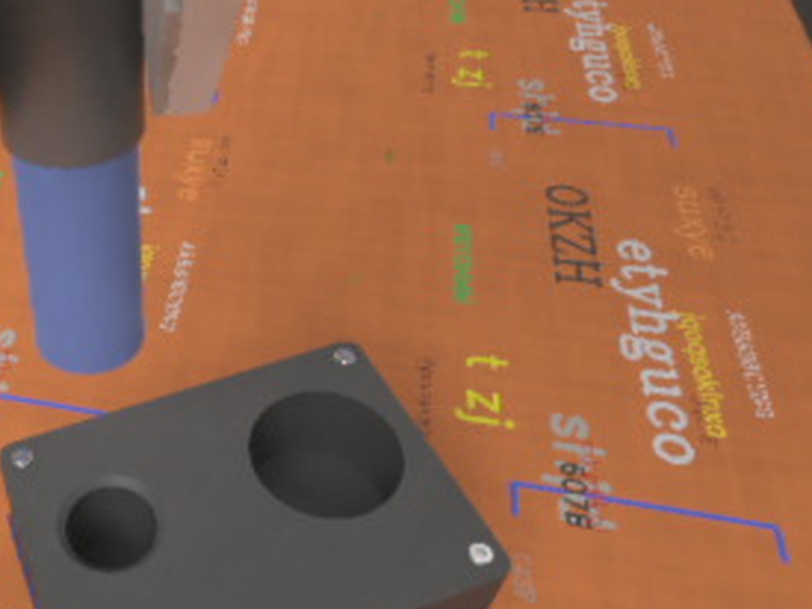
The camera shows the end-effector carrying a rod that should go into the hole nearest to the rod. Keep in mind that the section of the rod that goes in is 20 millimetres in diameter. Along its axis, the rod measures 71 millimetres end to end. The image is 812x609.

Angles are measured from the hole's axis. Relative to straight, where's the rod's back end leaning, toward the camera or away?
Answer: It's leaning away from the camera.
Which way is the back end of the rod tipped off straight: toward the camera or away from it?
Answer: The back end is tipped away from the camera.
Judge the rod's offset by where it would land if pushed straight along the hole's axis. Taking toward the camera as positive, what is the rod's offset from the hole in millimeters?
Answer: -9 mm
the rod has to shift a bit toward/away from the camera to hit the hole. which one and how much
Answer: toward, 9 mm
